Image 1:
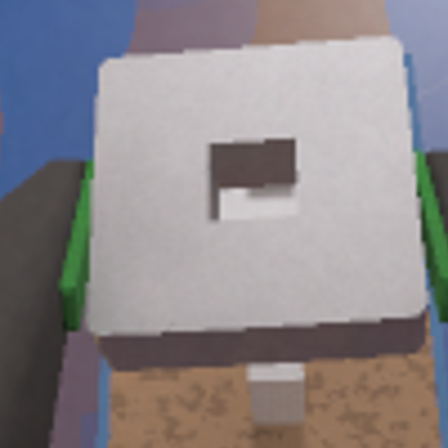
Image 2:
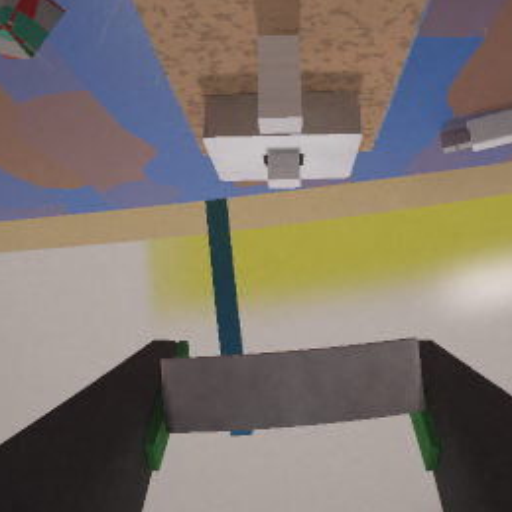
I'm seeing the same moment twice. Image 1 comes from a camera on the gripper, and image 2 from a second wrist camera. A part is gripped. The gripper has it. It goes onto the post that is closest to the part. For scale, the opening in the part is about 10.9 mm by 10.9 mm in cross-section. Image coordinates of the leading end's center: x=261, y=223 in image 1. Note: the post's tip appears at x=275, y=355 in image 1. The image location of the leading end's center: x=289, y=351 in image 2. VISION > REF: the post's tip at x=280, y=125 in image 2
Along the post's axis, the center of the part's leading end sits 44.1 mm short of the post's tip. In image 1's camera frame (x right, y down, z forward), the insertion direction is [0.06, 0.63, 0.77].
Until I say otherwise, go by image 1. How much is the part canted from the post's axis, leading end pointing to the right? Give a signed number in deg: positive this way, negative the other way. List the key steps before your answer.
Leading end at x=261, y=223
10 mm back along its center line: x=253, y=185
If it were straight, that would be at x=258, y=182
The difference has a component of 5.1 px to the left
At about 8.18 px/mm, that's 5.1 / 8.18 = 0.6 mm
Its tail end leans asin(0.6 / 10) = 3° that way, so its leading end points to the right
Final answer: 3
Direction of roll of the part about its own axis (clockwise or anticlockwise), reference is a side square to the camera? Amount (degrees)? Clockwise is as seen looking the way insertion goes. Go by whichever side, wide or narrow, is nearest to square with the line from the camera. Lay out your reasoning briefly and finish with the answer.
Across its leading end, its midline runs from x=110, y=233 to x=414, y=212
Square to the camera, that would run from x=111, y=253 to x=410, y=192
So it's rolled about 9° clockwise
Final answer: clockwise, 9 degrees
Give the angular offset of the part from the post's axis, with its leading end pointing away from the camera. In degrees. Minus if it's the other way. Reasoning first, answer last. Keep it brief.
If it were straight, the part would be seen about 30° from end-on
It's seen about 29° from end-on
Its tail end leans 30 - 29 = 1° nearer to the camera, so its leading end points further from the camera
Final answer: 1
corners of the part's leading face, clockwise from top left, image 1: x=115, y=107, x=401, y=85, x=427, y=354, x=104, y=373
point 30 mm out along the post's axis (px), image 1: x=270, y=266
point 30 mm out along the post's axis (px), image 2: x=283, y=276
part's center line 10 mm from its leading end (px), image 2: x=294, y=405
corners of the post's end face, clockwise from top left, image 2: x=257, y=118, x=302, y=117, x=301, y=132, x=260, y=133
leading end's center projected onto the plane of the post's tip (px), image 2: x=284, y=123
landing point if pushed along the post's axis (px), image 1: x=270, y=363
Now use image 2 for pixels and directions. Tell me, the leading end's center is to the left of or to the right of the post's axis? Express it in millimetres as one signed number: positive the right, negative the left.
0.8
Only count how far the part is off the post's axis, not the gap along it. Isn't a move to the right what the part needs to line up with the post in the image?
No
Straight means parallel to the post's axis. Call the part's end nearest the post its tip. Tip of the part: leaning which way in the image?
Left
